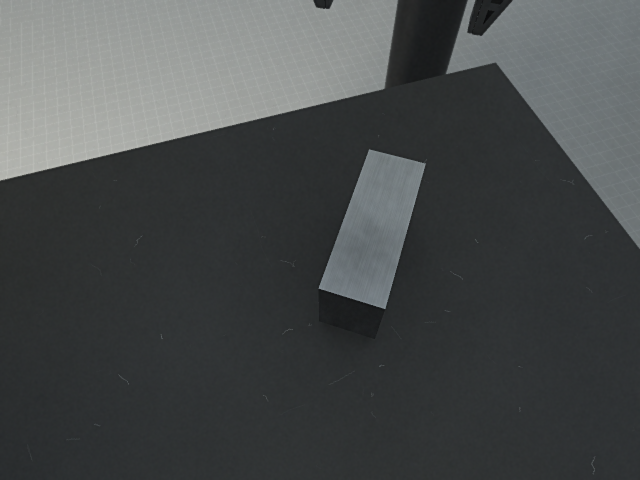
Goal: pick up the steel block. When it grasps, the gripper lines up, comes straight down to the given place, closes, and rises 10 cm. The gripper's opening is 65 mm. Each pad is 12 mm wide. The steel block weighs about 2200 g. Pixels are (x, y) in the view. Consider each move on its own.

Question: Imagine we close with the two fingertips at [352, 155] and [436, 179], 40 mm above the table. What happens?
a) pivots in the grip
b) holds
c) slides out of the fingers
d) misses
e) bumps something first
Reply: c

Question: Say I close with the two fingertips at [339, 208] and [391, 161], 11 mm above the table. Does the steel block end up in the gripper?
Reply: No.
